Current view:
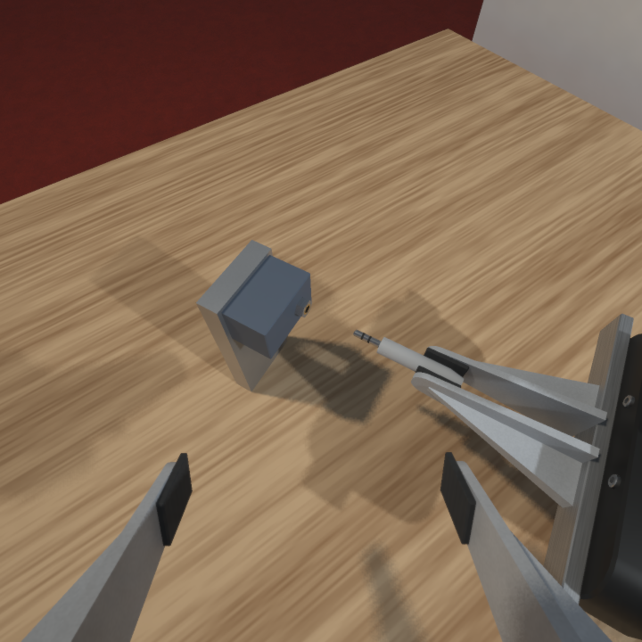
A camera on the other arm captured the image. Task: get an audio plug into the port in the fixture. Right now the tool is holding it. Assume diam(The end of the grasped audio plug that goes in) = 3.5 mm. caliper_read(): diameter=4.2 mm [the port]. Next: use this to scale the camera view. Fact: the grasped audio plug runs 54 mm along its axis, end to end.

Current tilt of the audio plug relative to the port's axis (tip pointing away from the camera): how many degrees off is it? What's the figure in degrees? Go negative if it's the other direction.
0

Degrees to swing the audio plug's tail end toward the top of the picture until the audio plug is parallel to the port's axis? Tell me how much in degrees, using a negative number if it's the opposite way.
0

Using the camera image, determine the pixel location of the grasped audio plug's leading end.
(354,332)

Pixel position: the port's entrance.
(307,309)

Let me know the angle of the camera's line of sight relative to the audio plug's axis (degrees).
80

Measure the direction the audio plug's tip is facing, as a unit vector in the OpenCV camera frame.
[-0.87, -0.42, 0.26]

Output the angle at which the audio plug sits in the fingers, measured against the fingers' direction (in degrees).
0

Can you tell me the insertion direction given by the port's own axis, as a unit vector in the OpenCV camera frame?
[-0.87, -0.42, 0.26]

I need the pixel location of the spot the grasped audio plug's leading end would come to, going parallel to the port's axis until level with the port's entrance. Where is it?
(307,309)

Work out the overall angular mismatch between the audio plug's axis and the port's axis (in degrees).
0
